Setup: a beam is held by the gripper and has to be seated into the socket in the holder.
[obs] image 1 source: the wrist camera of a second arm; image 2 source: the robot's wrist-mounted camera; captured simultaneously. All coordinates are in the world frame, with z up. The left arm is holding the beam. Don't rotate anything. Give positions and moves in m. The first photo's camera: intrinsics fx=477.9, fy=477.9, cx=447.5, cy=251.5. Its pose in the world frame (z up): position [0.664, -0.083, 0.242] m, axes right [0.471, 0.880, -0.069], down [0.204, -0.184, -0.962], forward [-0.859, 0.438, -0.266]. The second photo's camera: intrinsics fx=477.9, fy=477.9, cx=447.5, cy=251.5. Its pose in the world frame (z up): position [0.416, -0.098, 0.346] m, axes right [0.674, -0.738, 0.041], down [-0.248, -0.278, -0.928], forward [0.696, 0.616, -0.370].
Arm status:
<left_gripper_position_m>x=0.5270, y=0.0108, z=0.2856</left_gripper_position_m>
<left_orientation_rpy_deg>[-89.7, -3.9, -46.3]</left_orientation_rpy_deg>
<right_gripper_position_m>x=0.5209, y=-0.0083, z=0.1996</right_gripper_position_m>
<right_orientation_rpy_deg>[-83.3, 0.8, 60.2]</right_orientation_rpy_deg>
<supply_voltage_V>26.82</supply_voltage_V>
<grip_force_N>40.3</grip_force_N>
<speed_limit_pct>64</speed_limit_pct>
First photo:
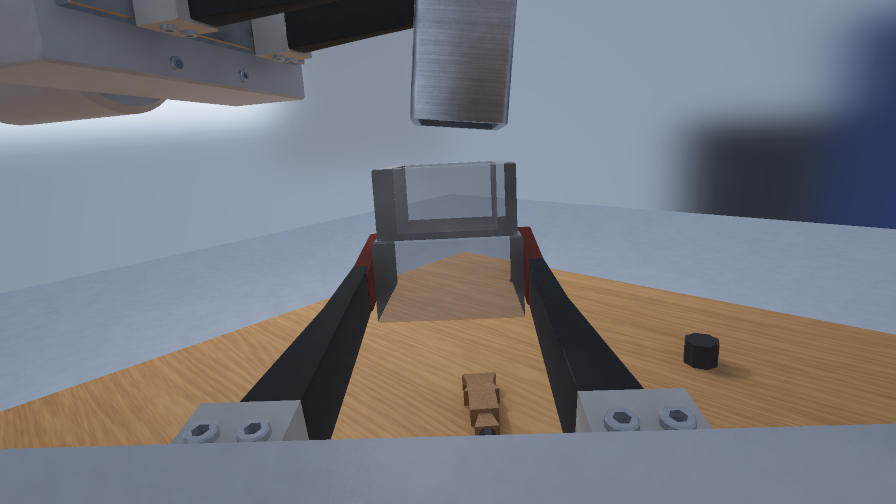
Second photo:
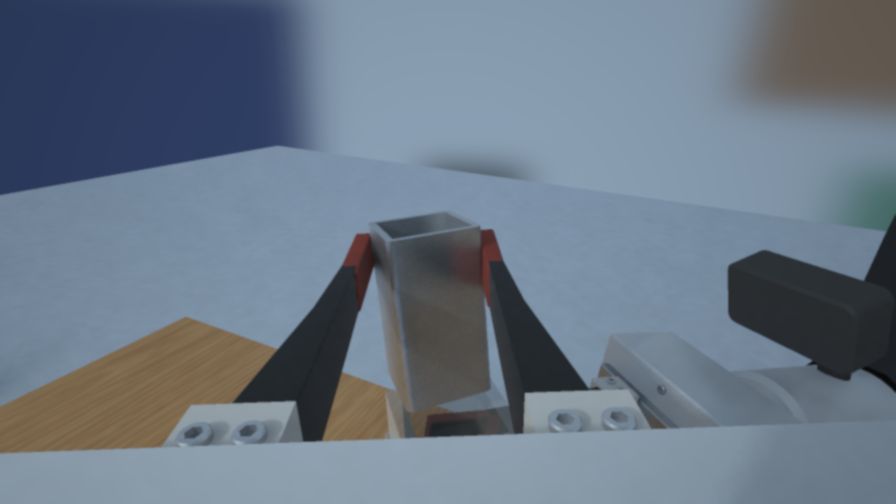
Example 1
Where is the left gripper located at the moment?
x=0.5270, y=0.0108, z=0.2856
